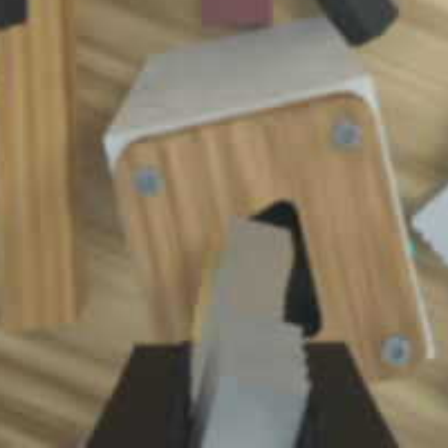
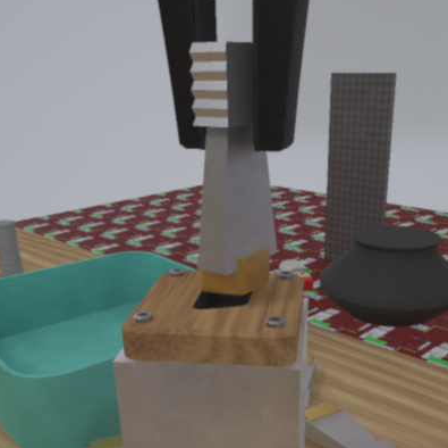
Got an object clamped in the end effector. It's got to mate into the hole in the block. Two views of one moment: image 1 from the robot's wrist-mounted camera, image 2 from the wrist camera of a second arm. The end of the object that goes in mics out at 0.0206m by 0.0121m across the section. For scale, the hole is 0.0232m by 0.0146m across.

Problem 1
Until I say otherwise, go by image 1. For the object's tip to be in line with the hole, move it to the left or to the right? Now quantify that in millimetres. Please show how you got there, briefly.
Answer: Tip at (240, 282), hole at (267, 275)
Gap along the axis ≈ 3.6 mm
Pushed straight in, it lands at (240, 274)
Its miss has a component of 27.2 px to the left
Scale that way ≈ 6.11 px/mm
Offset = 27.2 / 6.11 = 4.5 mm
Answer: Right, 4.5 mm

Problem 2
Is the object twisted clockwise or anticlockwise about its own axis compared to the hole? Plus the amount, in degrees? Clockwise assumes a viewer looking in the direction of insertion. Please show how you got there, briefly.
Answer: Across its tip, its midline runs from (205, 273) to (274, 291)
Matched to the hole, that would run from (205, 290) to (275, 273)
So it's rolled about 28° clockwise
Answer: Clockwise, 28°
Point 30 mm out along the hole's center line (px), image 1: (273, 348)
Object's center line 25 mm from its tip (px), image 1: (240, 343)
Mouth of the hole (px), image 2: (225, 294)
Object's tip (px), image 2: (239, 284)
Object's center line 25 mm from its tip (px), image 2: (237, 192)
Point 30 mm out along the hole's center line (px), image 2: (221, 186)
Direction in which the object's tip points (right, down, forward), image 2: [0.01, 0.91, 0.41]
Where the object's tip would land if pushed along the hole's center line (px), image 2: (239, 296)
